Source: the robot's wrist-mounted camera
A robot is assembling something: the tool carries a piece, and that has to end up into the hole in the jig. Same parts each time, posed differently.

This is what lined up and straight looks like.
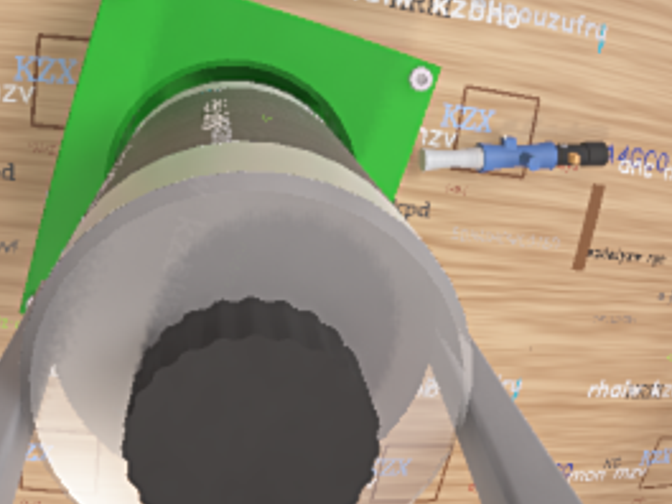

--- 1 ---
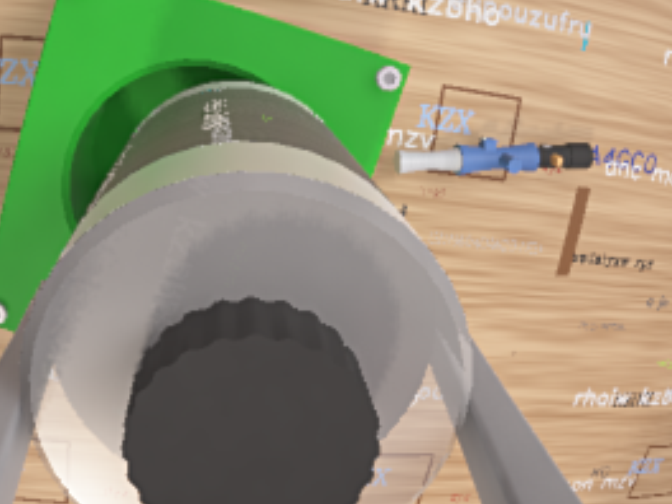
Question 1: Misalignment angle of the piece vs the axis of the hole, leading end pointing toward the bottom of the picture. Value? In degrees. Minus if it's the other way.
0.0

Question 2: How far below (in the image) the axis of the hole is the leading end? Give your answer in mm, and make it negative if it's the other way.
0.6

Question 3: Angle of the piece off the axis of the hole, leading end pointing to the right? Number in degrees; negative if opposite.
0.0

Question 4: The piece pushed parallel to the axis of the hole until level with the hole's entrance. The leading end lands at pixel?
[232, 193]

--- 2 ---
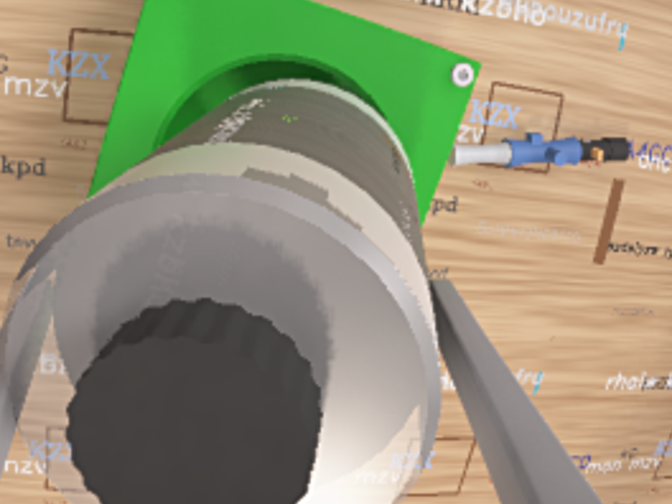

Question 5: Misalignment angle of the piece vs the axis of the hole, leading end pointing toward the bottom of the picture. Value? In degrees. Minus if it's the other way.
-0.5

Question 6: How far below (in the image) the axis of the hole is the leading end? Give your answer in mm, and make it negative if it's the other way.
0.9

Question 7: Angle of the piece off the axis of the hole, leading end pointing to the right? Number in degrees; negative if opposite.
12.8

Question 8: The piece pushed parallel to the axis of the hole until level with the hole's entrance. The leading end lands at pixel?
[289, 184]
